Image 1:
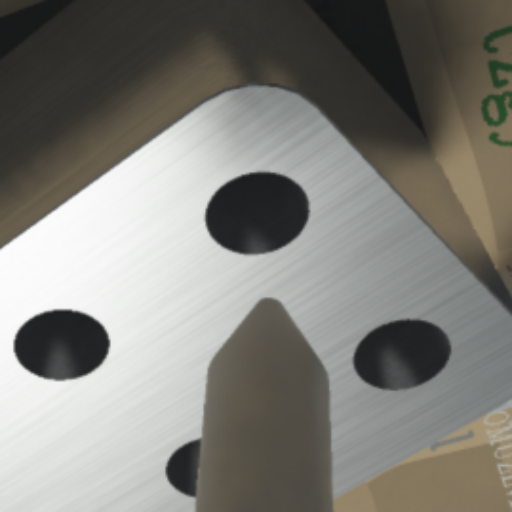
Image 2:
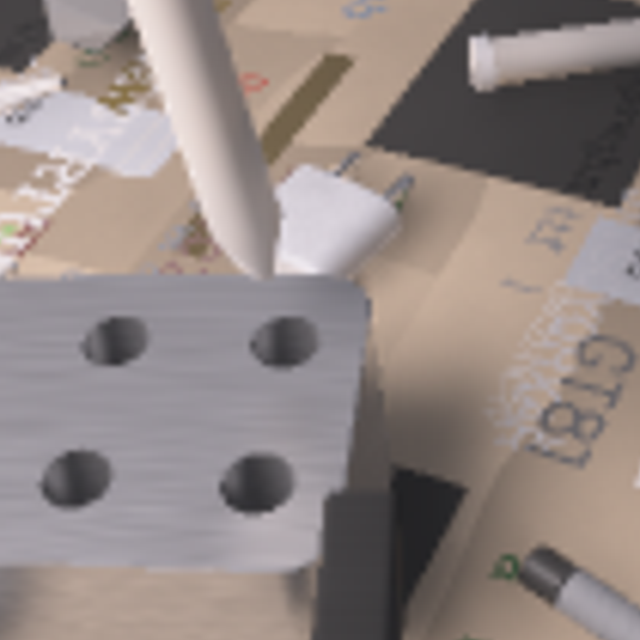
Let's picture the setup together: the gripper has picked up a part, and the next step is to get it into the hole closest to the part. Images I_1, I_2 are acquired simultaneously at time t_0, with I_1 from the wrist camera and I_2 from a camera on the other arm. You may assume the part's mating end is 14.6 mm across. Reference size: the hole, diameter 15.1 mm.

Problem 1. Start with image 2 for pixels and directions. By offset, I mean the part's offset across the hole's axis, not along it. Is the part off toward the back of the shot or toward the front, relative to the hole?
Toward the back
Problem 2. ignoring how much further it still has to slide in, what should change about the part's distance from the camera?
make it closer
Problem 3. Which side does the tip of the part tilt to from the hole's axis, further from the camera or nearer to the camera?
Nearer
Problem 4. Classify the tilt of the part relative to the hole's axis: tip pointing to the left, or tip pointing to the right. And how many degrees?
Right, 6 degrees
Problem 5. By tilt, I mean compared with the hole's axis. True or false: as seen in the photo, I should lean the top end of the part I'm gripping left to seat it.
False
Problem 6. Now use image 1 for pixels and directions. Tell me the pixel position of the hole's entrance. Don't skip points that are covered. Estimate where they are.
[257, 214]
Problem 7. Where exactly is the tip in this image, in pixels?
[269, 308]
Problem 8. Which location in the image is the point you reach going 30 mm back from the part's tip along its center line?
[264, 492]
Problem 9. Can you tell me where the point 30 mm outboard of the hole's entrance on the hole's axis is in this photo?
[300, 364]
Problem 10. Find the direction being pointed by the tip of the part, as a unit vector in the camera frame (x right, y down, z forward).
[0.20, -0.50, 0.84]
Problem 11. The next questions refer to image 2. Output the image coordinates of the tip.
[264, 275]
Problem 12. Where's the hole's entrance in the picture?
[285, 341]
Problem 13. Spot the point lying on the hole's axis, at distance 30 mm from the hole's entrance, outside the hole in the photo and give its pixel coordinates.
[265, 238]
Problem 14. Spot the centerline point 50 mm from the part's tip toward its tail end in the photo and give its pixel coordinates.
[192, 63]
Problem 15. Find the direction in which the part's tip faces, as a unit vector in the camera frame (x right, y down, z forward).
[0.19, 0.67, 0.71]
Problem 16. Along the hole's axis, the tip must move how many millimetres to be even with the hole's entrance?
19.0 mm
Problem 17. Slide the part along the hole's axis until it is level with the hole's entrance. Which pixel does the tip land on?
[277, 339]
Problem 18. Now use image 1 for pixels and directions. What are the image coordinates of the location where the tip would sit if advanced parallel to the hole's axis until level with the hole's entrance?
[244, 218]
